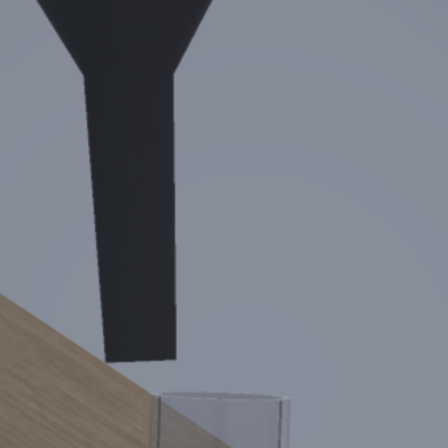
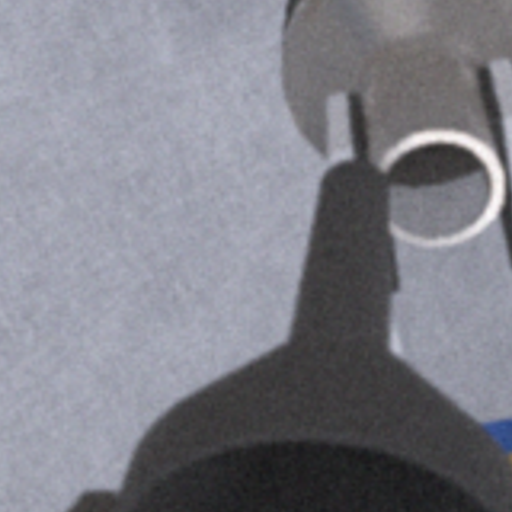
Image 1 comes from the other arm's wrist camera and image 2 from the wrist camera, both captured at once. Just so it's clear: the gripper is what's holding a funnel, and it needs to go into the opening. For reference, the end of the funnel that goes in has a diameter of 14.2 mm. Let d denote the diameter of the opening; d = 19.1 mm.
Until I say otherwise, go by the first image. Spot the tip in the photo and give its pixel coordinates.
[141, 361]
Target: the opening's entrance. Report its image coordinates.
[220, 395]
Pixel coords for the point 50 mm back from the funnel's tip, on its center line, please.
[127, 44]
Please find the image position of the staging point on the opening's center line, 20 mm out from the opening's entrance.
[224, 265]
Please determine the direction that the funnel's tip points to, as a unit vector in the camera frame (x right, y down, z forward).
[0.04, 1.00, 0.04]
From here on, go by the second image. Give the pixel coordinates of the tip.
[354, 189]
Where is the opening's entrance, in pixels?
[437, 191]
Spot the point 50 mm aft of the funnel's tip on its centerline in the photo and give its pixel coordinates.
[335, 390]
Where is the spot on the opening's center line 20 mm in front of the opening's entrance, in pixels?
[448, 256]
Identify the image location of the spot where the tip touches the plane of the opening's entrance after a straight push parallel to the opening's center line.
[353, 174]
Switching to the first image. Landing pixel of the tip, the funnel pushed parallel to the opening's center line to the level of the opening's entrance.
[140, 391]
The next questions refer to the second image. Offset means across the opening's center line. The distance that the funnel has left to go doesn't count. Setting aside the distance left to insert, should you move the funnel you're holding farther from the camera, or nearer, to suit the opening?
Farther
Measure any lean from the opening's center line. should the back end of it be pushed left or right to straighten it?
right
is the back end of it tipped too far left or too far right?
left
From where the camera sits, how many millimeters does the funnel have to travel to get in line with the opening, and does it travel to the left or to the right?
13.4 mm, to the right
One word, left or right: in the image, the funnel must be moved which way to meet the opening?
right
